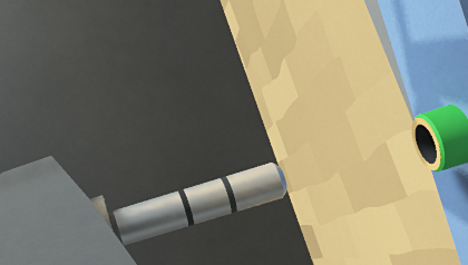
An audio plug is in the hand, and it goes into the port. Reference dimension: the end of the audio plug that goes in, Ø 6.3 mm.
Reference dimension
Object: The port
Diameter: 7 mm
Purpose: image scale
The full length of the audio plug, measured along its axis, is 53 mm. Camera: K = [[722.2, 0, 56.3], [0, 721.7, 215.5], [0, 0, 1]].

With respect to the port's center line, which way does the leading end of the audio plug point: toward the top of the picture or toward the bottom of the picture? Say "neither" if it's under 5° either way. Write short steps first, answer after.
Leading end at [282, 178]
20 mm back along its center line: [168, 213]
If it were straight, that would be at [169, 214]
The difference has a component of 2.0 px toward the top of the picture
At about 5.79 px/mm, that's 2.0 / 5.79 = 0.3 mm
Its tail end leans asin(0.3 / 20) = 1° that way, so its leading end points toward the bottom of the picture
Answer: neither

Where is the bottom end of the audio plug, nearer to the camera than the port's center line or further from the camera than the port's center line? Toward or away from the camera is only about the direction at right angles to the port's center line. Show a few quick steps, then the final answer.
Leading end at [282, 178], port at [425, 144]
Gap along the axis ≈ 23.6 mm
Pushed straight in, it lands at [419, 134]
Its miss has a component of 2.6 px further from the camera
Scale that way ≈ 2.52 px/mm
Offset = 2.6 / 2.52 = 1.0 mm
Answer: Further

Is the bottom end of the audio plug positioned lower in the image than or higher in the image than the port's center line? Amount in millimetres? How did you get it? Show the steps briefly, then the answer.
Leading end at [282, 178], port at [425, 144]
Gap along the axis ≈ 23.6 mm
Pushed straight in, it lands at [419, 134]
Its miss has a component of 10.9 px toward the top of the picture
Scale that way ≈ 6.01 px/mm
Offset = 10.9 / 6.01 = 1.8 mm
Answer: Higher, 1.8 mm

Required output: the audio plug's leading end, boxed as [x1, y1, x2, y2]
[277, 166, 287, 191]

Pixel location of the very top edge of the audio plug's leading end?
[278, 166]

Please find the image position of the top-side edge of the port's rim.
[418, 124]

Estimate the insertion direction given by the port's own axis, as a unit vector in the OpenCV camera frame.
[0.95, -0.31, -0.09]

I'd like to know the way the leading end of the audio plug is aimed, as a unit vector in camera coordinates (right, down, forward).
[0.95, -0.29, -0.09]

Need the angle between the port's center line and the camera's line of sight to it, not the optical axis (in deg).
68°

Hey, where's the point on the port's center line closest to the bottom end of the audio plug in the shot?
[286, 188]
